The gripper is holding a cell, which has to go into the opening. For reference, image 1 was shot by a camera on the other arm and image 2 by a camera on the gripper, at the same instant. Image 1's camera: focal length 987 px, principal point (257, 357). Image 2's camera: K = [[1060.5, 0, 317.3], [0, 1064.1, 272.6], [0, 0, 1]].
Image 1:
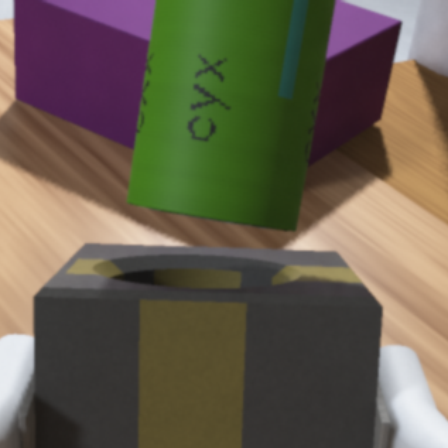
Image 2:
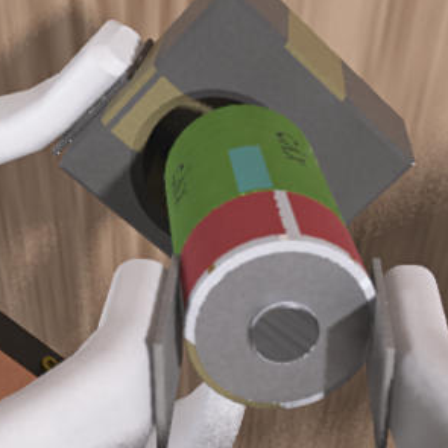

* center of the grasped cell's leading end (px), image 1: (211, 218)
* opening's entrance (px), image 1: (197, 269)
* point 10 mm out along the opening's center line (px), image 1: (199, 201)
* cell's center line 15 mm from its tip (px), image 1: (227, 118)
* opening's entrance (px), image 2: (216, 172)
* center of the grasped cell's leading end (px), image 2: (241, 175)
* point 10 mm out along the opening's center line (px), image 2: (212, 194)
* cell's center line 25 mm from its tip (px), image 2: (259, 242)
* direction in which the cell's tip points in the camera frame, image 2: [-0.18, -0.48, 0.86]
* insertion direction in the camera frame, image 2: [-0.02, -0.46, 0.89]
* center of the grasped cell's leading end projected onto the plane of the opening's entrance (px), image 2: (242, 160)
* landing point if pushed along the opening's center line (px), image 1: (210, 264)

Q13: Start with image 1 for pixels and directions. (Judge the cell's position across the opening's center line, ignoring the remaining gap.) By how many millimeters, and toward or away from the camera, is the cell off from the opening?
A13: 4.9 mm away from the camera.

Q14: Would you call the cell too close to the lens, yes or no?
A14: No

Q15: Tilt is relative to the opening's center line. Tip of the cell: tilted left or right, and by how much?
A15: Left by 8°

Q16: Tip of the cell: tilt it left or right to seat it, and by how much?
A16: Right by 8°

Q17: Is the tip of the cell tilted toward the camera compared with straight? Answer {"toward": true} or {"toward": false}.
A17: {"toward": true}

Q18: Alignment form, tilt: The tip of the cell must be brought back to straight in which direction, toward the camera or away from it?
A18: The tip must be brought back 5° away from the camera.
